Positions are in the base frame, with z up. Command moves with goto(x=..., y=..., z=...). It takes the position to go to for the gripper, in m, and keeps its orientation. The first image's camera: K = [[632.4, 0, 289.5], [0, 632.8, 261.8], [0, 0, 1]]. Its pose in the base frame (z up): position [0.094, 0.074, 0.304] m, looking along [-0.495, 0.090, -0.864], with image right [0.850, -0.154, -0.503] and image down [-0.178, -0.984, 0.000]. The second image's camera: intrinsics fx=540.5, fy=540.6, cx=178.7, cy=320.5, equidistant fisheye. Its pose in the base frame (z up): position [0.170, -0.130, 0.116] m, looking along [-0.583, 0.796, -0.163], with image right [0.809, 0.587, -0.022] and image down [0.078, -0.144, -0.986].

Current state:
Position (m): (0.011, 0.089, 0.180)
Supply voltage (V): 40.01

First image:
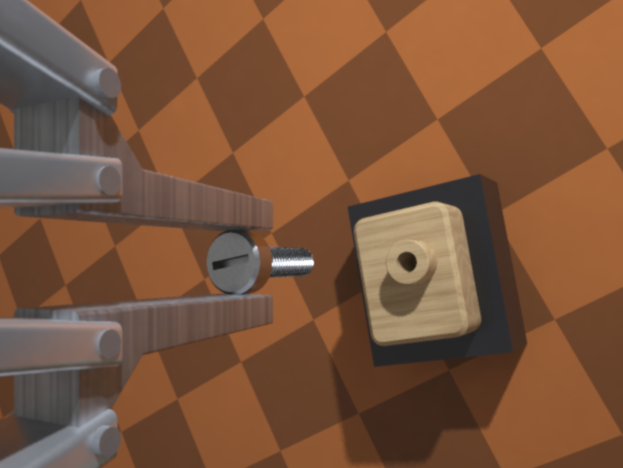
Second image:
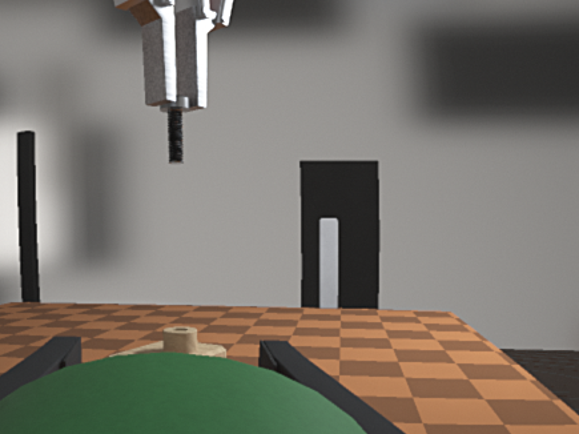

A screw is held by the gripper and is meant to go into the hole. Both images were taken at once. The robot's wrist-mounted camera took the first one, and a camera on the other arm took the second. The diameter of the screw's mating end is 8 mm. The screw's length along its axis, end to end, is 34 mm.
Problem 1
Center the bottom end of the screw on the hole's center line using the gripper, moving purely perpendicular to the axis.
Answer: goto(x=0.011, y=0.089, z=0.180)
